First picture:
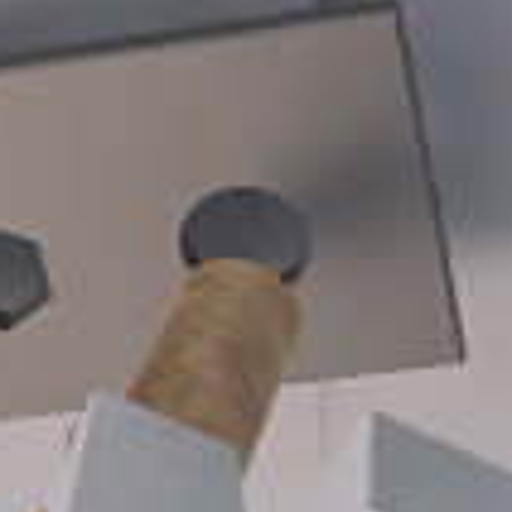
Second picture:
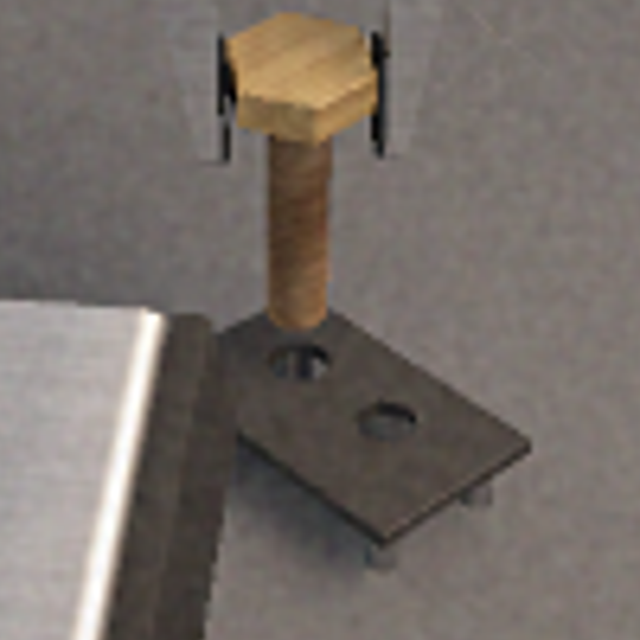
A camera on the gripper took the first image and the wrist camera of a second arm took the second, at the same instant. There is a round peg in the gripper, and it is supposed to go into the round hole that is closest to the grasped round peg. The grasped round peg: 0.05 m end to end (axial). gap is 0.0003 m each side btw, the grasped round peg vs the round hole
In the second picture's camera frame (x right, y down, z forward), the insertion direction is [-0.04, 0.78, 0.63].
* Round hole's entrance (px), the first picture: (245, 243)
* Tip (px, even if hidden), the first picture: (239, 310)
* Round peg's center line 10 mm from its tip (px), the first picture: (209, 379)
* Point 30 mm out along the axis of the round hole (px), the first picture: (216, 481)
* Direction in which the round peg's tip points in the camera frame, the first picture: [0.22, -0.39, 0.89]
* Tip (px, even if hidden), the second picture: (296, 312)
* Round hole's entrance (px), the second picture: (298, 361)
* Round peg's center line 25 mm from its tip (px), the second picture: (298, 193)
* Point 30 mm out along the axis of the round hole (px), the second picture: (296, 203)
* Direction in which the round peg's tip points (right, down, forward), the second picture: [-0.07, 0.67, 0.74]
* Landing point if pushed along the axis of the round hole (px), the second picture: (297, 360)
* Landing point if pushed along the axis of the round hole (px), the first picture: (248, 242)

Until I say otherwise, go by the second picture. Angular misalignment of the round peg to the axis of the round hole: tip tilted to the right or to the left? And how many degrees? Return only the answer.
1° left

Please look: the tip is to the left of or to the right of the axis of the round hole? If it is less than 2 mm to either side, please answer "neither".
neither

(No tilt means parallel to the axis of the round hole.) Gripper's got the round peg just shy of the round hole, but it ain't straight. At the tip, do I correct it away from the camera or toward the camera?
Toward

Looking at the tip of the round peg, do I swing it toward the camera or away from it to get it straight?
Toward
